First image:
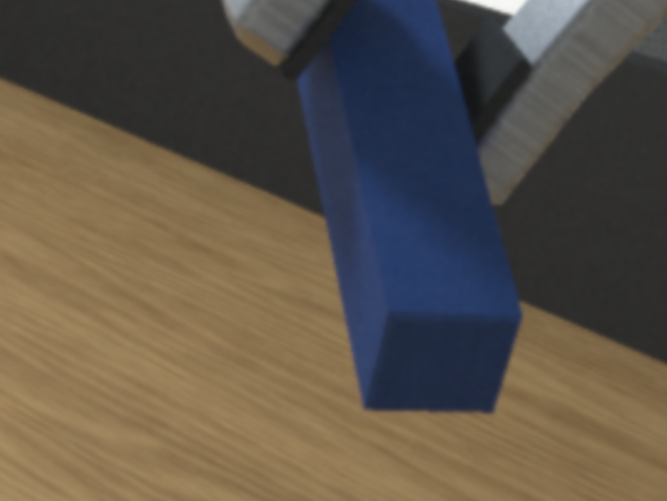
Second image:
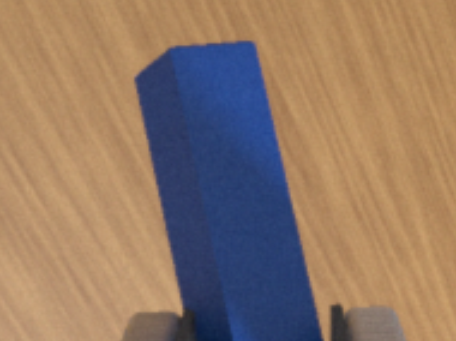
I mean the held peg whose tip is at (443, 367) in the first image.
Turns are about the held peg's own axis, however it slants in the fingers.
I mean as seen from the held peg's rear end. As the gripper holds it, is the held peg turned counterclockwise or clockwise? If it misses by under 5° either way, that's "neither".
Clockwise
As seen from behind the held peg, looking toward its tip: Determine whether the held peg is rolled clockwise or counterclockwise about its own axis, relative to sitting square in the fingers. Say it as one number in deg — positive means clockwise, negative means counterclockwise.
29
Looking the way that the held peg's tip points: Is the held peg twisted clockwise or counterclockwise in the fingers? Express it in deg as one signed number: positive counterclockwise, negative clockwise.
-29
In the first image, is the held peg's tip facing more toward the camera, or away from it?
Toward
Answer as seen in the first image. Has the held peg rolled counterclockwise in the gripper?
Yes
